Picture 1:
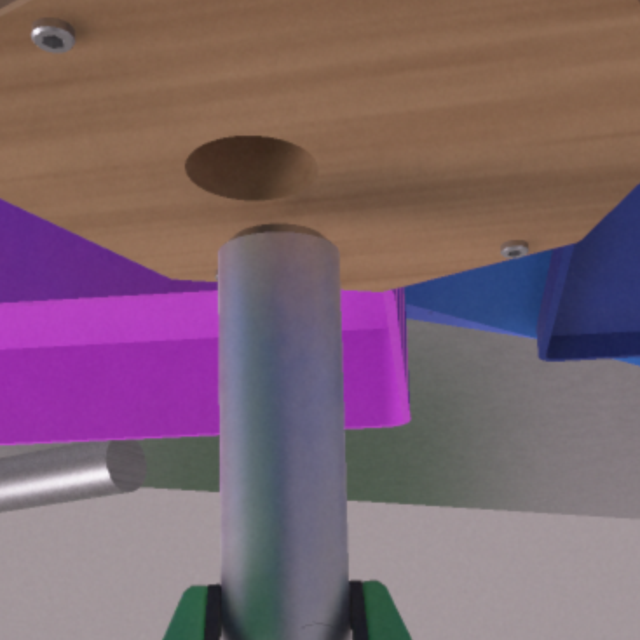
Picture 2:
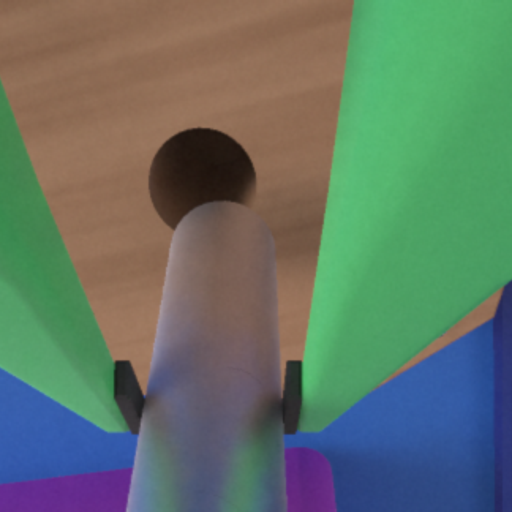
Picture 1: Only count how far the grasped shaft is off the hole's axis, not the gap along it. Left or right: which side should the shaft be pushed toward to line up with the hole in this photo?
left

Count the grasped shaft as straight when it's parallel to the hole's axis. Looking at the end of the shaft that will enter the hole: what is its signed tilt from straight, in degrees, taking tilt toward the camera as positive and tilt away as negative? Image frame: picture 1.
3°

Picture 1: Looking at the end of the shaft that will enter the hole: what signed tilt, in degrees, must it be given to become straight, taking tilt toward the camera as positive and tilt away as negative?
-3°

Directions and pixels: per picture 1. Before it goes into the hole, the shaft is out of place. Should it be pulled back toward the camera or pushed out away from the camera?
Pulled back

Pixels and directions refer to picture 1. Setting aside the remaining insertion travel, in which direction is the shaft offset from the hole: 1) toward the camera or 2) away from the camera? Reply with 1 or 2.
2

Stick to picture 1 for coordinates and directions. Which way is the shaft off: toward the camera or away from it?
Away from the camera, 8 mm.
